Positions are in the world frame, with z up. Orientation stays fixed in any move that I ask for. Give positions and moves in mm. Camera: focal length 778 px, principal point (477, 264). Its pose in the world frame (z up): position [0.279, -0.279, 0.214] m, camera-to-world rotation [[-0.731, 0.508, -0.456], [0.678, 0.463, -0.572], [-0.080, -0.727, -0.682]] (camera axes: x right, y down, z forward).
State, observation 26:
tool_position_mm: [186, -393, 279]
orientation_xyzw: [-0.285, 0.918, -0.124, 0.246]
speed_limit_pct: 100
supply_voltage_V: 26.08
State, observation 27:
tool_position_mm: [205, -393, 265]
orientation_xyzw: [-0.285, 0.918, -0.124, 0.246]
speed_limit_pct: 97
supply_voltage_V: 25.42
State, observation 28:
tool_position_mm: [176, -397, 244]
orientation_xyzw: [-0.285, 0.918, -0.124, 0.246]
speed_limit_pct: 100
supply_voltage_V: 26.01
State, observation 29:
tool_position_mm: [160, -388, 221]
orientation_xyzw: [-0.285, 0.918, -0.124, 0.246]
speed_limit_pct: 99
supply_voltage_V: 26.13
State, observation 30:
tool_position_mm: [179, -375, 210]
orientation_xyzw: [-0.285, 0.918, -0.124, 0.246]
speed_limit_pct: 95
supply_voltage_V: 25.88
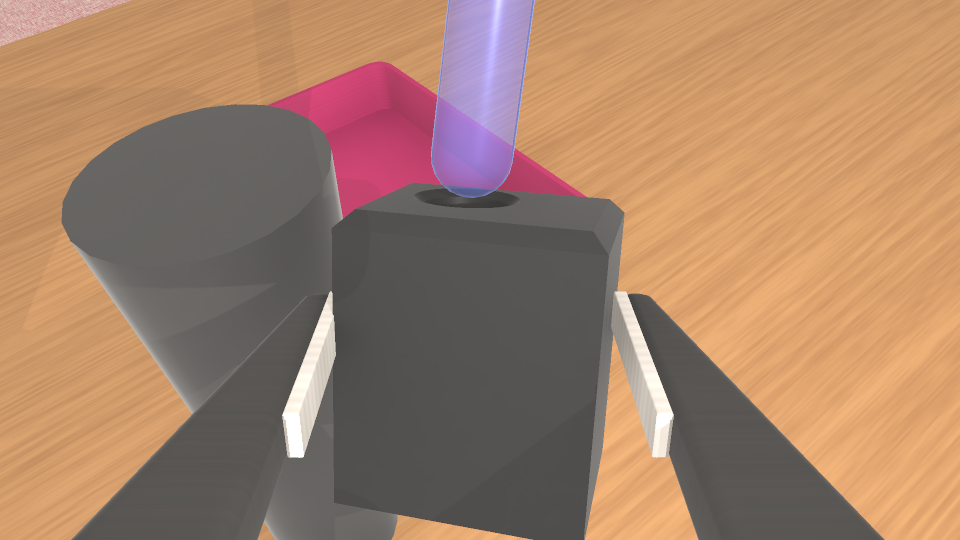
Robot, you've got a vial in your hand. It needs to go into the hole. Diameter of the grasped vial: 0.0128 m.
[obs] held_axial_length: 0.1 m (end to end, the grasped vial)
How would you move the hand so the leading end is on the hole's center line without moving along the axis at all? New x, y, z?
[179, -375, 210]

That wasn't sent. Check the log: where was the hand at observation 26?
[186, -393, 279]

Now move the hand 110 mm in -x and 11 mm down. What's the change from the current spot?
[-110, 0, -11]

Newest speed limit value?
95%
